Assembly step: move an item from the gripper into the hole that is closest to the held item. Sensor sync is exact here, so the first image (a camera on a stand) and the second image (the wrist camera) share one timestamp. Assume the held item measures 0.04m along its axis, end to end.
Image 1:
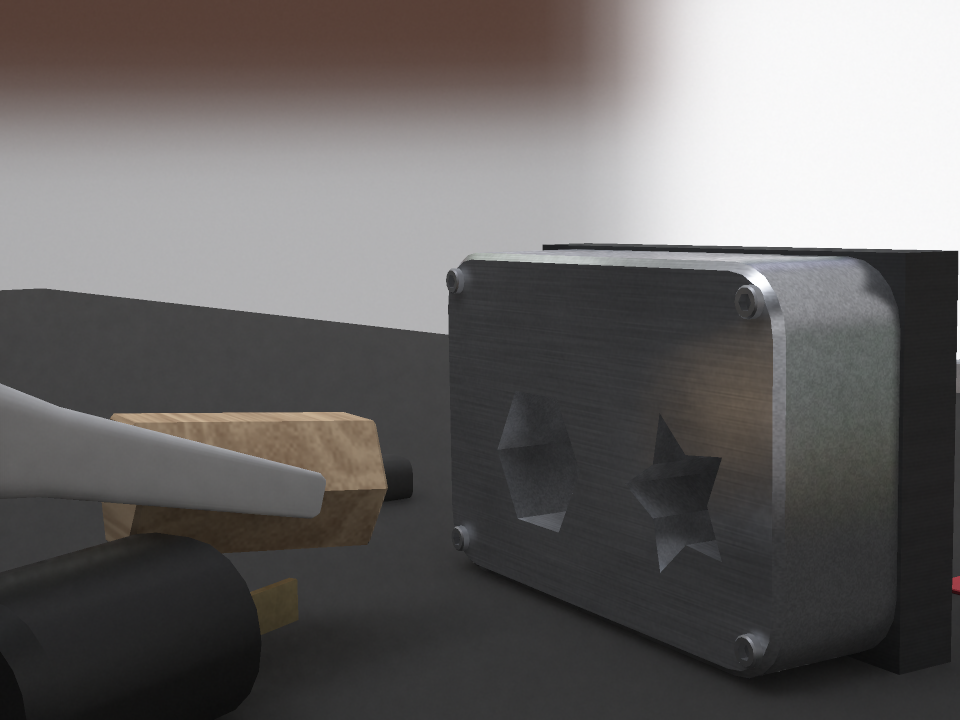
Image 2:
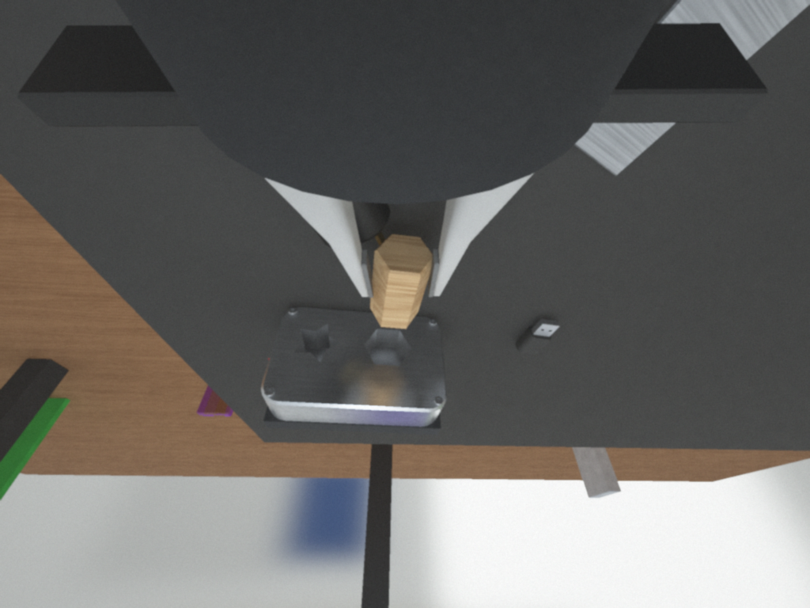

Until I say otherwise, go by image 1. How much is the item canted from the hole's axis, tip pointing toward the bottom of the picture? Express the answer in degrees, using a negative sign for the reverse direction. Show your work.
Tip at [358, 477]
10 mm back along its center line: [303, 478]
If it were straight, that would be at [303, 483]
The difference has a component of 5.0 px toward the top of the picture
At about 6.15 px/mm, that's 5.0 / 6.15 = 0.8 mm
Its back end leans asin(0.8 / 10) = 5° that way, so its tip points toward the bottom of the picture
Answer: +5
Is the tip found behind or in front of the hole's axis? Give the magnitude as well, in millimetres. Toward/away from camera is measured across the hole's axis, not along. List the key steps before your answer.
Image 1: tip at [358, 477], hole at [536, 460]
Image 2: tip at [394, 310], hole at [387, 346]
Let g be the gap along the axis, d the offset away from image 1's camera, and s the offset downward in image 1
s ≈ -0.9 mm
In image 1 it looks 29.7 mm out along the axis: 0.85 g + 0.53 d = 29.7
In image 2 it looks 0.1 mm across the axis (right is positive): 0.95 d - 0.31 s = 0.1
Solving: g = 35.1 mm, d = -0.2 mm
Answer: in front, 0.2 mm
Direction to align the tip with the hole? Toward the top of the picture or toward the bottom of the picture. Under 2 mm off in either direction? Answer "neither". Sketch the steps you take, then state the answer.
Tip at [358, 477], hole at [536, 460]
Gap along the axis ≈ 35.0 mm
Pushed straight in, it lands at [536, 455]
Its miss has a component of 4.9 px toward the top of the picture
Scale that way ≈ 5.61 px/mm
Offset = 4.9 / 5.61 = 0.9 mm
Answer: neither
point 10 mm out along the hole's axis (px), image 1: [488, 466]
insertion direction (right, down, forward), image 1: [0.86, -0.07, 0.50]
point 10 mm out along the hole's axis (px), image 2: [389, 337]
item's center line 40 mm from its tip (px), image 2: [405, 253]
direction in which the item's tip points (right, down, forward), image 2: [-0.14, 0.56, 0.81]
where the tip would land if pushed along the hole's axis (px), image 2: [387, 347]
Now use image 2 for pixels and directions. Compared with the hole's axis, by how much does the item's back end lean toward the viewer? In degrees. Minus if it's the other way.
+5
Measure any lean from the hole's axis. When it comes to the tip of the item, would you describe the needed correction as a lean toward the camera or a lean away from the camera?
Toward
